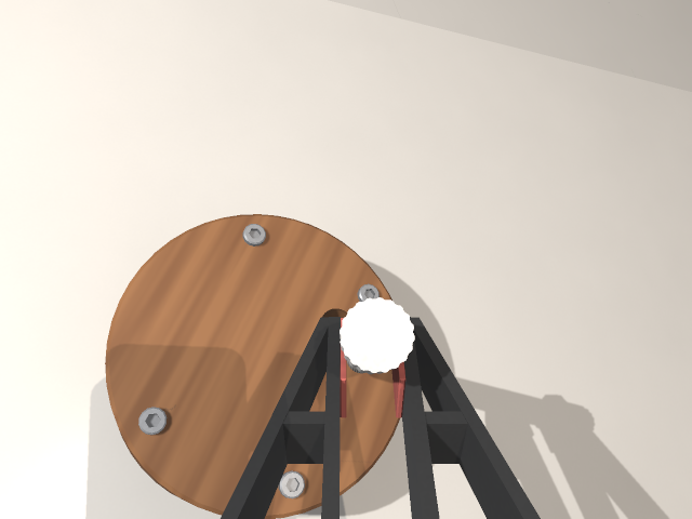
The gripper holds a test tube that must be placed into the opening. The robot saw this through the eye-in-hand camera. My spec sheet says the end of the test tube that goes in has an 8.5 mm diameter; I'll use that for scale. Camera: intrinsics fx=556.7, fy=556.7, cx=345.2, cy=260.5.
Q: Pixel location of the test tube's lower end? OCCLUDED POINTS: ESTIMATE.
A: [361, 357]
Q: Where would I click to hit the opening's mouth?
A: [337, 326]
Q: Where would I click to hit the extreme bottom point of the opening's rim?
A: [337, 344]
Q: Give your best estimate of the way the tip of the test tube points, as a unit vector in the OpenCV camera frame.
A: [0.00, 0.21, 0.98]
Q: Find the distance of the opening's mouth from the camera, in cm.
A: 16.7 cm
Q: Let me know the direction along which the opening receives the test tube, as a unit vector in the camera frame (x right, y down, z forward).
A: [-0.33, 0.34, 0.88]
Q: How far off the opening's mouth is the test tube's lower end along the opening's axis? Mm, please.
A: 9 mm
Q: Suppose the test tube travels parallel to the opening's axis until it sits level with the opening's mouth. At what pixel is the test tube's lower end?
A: [350, 363]
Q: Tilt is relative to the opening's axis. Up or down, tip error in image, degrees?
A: Up 9.0°
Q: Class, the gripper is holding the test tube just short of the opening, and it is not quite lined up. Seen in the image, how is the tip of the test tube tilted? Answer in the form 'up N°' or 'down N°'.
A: up 9.0°
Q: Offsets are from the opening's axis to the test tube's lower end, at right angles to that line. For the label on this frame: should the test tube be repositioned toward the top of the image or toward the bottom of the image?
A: Top
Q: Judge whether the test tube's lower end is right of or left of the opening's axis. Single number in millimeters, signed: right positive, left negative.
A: 4
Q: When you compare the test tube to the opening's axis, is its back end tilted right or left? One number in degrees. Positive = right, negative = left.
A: -19.0
